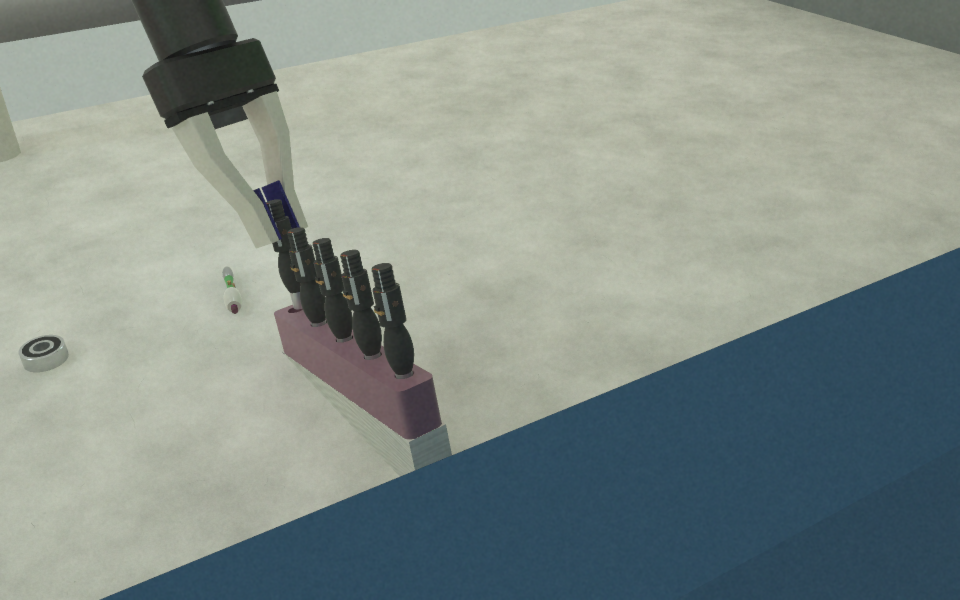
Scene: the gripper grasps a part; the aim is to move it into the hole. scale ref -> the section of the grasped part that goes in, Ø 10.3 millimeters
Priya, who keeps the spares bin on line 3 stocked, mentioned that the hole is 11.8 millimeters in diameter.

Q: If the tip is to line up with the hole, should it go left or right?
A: Left

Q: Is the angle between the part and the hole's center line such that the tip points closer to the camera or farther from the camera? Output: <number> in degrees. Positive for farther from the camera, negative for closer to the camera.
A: -2.1

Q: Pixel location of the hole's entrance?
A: [295, 309]

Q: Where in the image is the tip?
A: [300, 306]

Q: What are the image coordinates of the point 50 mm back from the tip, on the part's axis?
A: [283, 242]

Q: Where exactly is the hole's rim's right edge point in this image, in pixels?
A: [303, 307]

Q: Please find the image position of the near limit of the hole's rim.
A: [296, 312]

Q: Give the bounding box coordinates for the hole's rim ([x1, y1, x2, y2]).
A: [288, 306, 303, 312]

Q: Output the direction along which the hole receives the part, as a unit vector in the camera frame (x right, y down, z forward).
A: [0.16, 0.91, 0.39]

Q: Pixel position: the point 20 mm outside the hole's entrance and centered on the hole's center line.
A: [289, 284]

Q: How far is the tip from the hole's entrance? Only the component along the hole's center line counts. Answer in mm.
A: 3.1 mm

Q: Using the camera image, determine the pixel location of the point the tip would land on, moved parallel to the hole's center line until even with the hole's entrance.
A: [301, 310]
